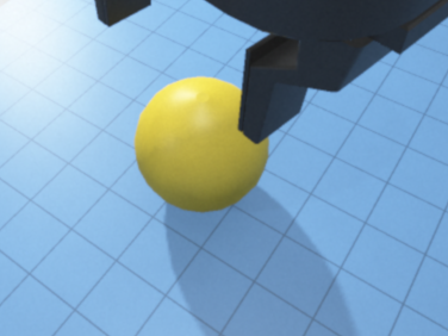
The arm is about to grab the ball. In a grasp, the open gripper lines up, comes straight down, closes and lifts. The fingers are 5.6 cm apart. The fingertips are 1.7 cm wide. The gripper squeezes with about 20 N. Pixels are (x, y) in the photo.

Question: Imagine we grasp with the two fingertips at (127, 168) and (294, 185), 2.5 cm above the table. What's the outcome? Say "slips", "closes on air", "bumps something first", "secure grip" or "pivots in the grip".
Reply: secure grip
